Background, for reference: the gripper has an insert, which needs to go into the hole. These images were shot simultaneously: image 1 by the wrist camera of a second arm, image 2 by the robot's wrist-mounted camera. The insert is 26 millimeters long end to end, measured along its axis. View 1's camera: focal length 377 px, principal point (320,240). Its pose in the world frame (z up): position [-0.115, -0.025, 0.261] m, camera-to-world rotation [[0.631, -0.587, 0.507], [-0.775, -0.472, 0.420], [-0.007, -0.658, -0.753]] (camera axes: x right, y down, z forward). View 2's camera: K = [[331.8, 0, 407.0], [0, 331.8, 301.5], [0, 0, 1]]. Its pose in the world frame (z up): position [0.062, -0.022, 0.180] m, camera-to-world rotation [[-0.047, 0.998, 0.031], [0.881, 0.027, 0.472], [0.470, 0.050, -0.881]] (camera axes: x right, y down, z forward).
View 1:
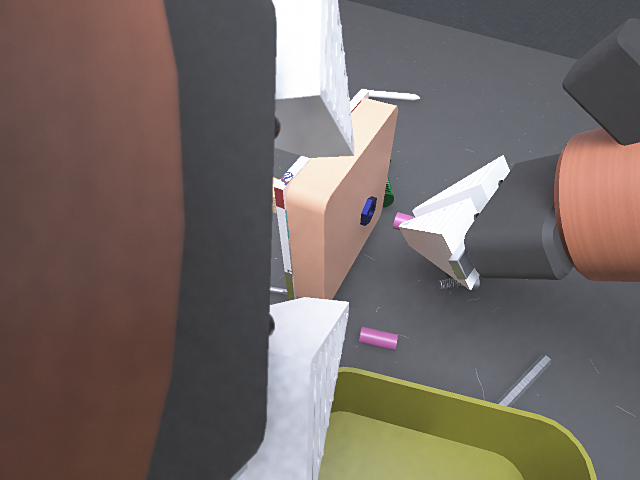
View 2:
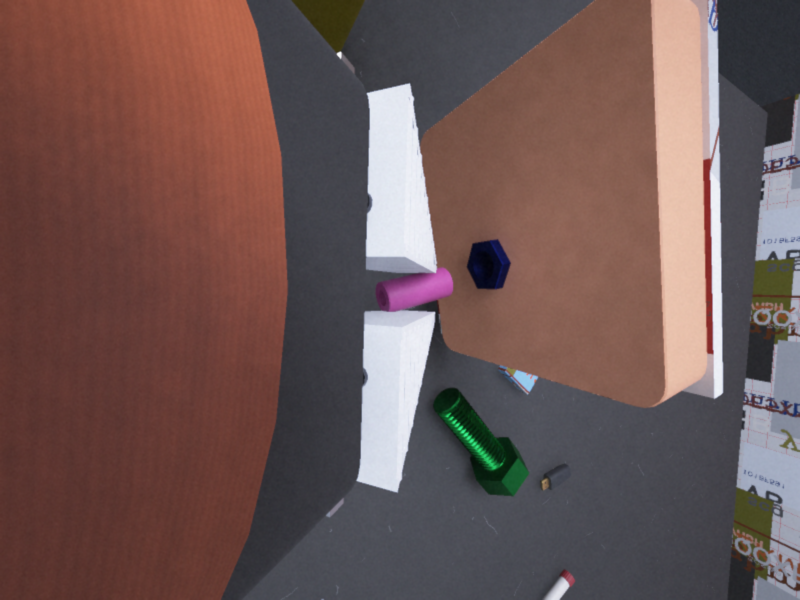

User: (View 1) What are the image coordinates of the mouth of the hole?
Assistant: (371,212)
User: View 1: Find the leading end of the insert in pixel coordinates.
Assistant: (395,220)
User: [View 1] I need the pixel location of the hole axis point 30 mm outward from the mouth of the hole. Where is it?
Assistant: (413,226)
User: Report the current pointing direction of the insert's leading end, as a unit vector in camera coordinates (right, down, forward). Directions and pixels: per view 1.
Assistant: [-0.92, -0.30, 0.27]
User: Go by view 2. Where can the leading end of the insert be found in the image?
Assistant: (443,282)
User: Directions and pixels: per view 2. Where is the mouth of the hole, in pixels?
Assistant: (483,265)
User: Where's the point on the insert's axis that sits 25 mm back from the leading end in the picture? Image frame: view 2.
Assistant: (386,297)
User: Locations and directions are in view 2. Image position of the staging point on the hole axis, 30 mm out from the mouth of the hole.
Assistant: (418,276)
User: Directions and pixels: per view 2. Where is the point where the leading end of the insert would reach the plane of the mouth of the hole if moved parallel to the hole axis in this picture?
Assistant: (477,276)
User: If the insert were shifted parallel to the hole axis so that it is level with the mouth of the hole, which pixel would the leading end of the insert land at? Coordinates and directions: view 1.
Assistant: (373,212)
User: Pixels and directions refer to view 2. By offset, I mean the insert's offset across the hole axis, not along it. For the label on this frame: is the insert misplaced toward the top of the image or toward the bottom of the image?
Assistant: Bottom
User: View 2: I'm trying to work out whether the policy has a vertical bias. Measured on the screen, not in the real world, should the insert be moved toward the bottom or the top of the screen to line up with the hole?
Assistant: Top
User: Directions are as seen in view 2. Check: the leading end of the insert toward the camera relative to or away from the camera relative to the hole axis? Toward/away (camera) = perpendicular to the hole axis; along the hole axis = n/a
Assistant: away
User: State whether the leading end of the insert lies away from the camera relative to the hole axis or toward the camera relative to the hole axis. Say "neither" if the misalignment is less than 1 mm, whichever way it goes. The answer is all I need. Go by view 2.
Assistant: away
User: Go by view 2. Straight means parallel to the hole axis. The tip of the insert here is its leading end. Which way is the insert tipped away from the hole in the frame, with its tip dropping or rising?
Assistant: rising
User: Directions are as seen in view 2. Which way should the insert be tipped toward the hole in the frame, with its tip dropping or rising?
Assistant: dropping
